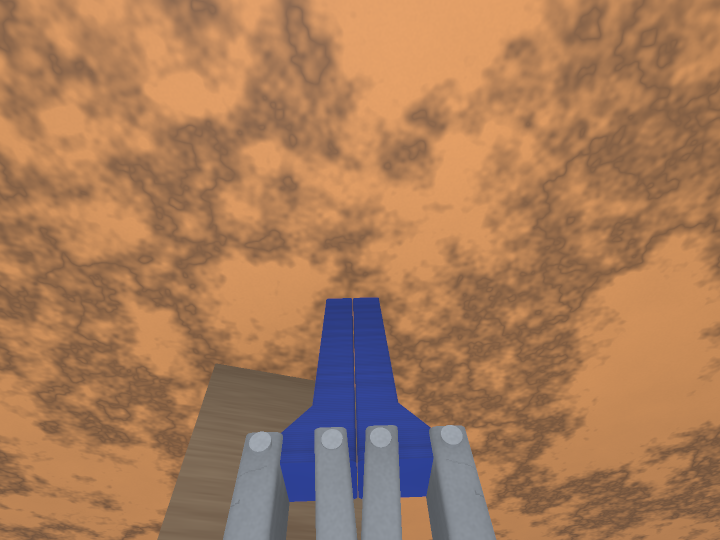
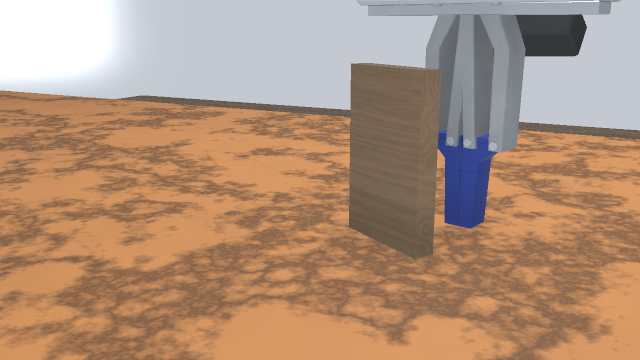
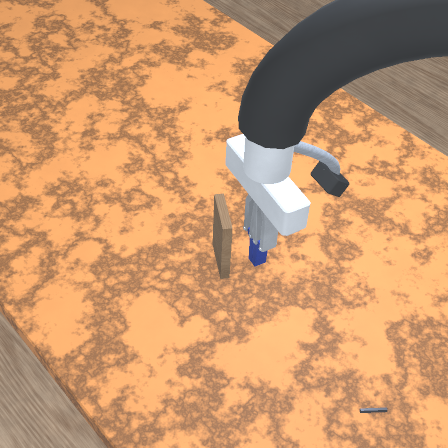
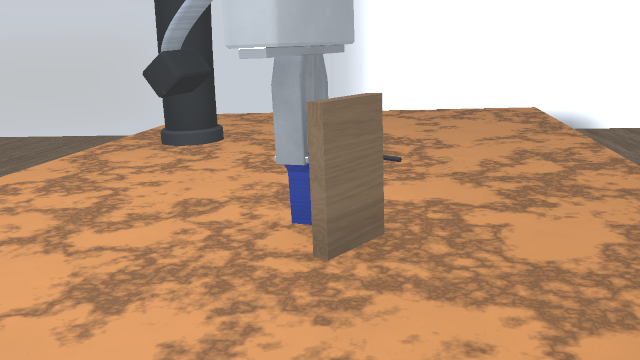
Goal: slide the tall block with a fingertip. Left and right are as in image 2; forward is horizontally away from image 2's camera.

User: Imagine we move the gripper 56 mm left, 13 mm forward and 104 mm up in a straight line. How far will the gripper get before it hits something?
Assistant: About 87 mm
